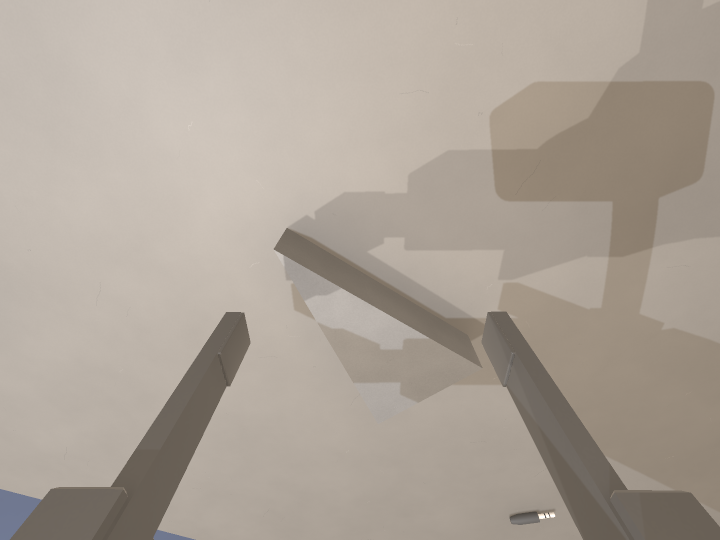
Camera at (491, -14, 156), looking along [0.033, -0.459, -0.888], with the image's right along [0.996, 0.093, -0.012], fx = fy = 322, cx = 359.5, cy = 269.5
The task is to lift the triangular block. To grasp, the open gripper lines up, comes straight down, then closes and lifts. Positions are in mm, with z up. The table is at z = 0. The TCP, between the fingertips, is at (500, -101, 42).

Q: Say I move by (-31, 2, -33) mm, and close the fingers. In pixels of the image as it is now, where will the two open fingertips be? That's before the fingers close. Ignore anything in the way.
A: (208, 281) and (406, 280)

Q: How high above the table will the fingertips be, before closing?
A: 10 mm

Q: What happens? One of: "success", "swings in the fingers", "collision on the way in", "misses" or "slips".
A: success

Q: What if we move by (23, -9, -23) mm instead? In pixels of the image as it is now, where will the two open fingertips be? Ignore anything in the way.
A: (307, 317) and (508, 316)

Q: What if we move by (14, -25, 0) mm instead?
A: (280, 371) and (498, 371)
